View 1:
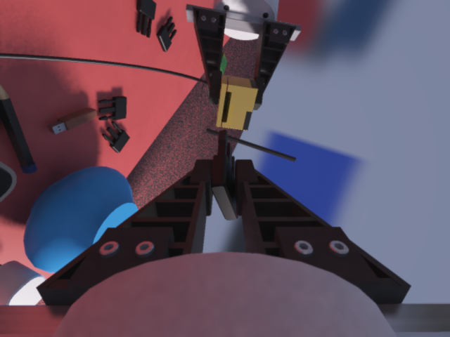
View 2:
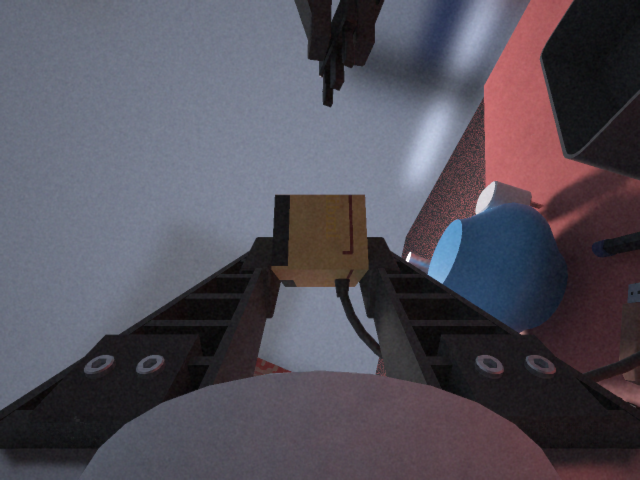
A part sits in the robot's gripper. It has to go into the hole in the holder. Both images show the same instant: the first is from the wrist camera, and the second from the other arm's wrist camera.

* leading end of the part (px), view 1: (227, 145)
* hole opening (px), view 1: (226, 107)
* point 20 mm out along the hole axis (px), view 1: (226, 118)
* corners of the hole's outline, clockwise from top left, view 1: (225, 91), (231, 92), (226, 122), (221, 122)
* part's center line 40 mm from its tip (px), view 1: (225, 201)
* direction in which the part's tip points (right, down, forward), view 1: [0.03, -0.73, 0.68]
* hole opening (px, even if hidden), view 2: (340, 215)
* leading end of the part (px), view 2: (337, 85)
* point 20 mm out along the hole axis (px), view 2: (339, 168)
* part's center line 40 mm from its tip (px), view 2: (336, 29)
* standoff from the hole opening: 59.8 mm
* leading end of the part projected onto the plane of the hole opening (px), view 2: (340, 214)
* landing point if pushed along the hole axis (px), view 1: (226, 106)

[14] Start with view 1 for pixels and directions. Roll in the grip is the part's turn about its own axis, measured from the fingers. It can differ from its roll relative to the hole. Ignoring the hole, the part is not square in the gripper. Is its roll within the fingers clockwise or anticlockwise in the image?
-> Anticlockwise

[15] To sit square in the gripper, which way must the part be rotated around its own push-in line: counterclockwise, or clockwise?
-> It must be rotated clockwise, by 14 degrees.

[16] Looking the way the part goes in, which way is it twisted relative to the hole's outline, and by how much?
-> Counterclockwise, 22°

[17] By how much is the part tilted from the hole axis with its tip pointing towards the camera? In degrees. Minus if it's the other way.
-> 9

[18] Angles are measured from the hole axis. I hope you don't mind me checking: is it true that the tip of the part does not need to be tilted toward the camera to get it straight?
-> Yes
